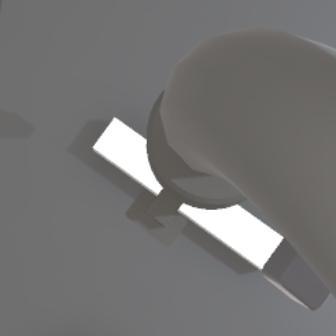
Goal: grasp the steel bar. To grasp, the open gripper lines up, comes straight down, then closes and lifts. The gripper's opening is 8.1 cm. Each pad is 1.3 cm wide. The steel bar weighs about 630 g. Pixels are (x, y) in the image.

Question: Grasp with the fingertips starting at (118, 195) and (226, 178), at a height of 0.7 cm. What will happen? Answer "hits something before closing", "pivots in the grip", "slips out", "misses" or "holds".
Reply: pivots in the grip
